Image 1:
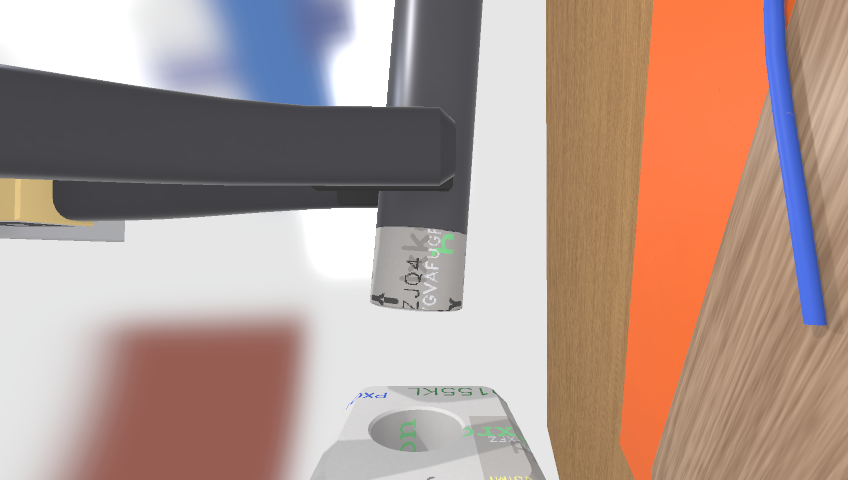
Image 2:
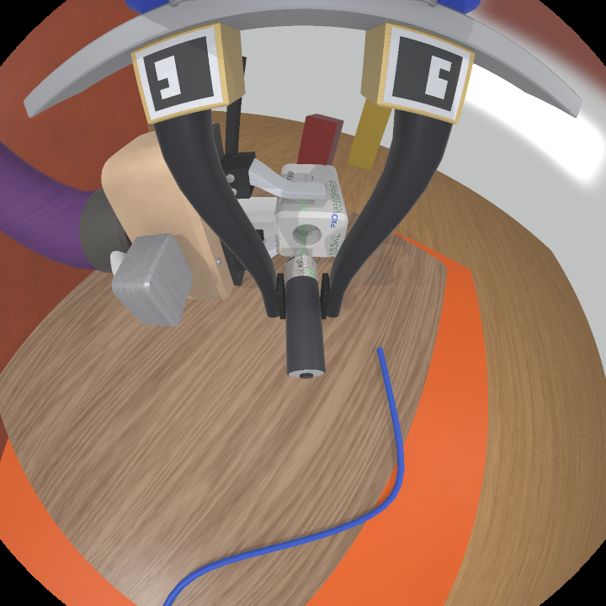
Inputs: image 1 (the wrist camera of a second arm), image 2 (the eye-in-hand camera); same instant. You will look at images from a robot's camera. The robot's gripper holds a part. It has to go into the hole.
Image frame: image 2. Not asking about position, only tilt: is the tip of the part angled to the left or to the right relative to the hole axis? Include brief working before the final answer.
Tip at (300, 264)
50 mm back along its center line: (306, 374)
If it were straight, that would be at (300, 371)
The difference has a component of 6.0 px to the right
At about 2.8 px/mm, that's 6.0 / 2.8 = 2.1 mm
Its rear end leans asin(2.1 / 50) = 2° that way, so its tip points to the left
Answer: left
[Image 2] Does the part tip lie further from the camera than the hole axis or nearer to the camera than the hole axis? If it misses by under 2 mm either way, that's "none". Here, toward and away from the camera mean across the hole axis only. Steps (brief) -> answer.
Image 2: tip at (300, 264), hole at (306, 236)
Image 1: tip at (415, 306), hole at (417, 426)
Let g be the gap along the axis, d the offset away from image 2's camera, and s the offset to the right in image 2
s ≈ -3.0 mm
In image 2 it looks 12.8 mm out along the axis: 0.66 g + 0.75 d + 0.01 s = 12.8
In image 1 it looks 16.7 mm out along the axis: 0.91 g + 0.42 s = 16.7
Solving: g = 19.7 mm, d = -0.3 mm
Answer: none
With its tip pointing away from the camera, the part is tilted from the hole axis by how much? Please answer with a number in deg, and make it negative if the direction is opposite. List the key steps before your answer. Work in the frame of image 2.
Tip at (300, 264)
50 mm back along its center line: (306, 374)
If it were straight, that would be at (300, 371)
The difference has a component of 2.9 px further from the camera
At about 0.77 px/mm, that's 2.9 / 0.77 = 3.8 mm
Its rear end leans asin(3.8 / 50) = 4° that way, so its tip points nearer to the camera
Answer: -4
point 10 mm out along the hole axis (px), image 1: (417, 363)
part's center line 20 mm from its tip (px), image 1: (425, 179)
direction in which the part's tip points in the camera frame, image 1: [-0.07, 1.00, -0.06]
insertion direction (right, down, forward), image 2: [0.00, -0.84, 0.54]
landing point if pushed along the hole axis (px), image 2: (301, 235)
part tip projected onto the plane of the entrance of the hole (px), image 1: (415, 435)
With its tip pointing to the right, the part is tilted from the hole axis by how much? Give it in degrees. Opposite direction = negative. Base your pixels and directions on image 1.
-4
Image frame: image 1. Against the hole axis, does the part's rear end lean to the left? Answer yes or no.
no
